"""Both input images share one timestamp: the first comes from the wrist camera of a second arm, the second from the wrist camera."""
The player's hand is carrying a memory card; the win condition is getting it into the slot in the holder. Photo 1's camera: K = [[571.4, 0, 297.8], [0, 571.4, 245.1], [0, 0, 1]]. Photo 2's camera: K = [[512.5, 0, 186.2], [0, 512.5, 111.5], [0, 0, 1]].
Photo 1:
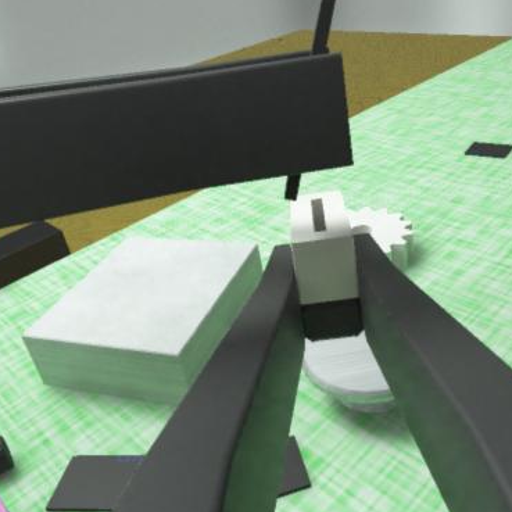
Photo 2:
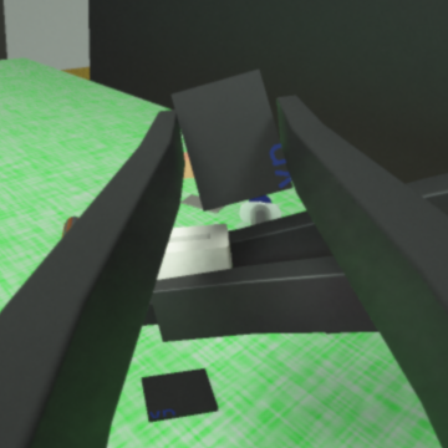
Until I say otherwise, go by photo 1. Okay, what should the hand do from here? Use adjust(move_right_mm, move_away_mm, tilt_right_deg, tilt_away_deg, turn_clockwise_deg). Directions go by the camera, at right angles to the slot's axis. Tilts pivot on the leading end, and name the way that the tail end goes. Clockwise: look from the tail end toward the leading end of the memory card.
adjust(5.0, 23.8, -19, -9, 0)
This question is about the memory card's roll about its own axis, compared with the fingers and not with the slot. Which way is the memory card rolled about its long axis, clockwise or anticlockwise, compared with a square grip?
clockwise
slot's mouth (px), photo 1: (318, 213)
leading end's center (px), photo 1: (290, 192)
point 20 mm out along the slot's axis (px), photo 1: (306, 126)
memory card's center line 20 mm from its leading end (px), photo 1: (311, 81)
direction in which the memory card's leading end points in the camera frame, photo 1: [-0.19, 0.96, 0.19]
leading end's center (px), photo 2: (248, 199)
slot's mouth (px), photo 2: (165, 240)
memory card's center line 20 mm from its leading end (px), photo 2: (227, 125)
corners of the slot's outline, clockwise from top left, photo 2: (123, 241), (210, 233), (210, 238), (121, 247)
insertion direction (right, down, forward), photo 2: [0.13, 0.95, 0.28]
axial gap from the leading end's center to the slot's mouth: 12.2 mm
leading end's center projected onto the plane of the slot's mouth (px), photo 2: (252, 240)
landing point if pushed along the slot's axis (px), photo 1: (299, 254)
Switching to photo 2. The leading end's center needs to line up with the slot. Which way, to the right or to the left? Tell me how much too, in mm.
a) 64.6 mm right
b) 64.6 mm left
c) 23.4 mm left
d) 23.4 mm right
c
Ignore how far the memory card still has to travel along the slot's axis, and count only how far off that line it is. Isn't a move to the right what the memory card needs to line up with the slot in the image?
No
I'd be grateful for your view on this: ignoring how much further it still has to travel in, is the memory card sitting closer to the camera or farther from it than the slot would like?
closer
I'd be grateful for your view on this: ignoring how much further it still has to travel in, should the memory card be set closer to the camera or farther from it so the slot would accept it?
farther
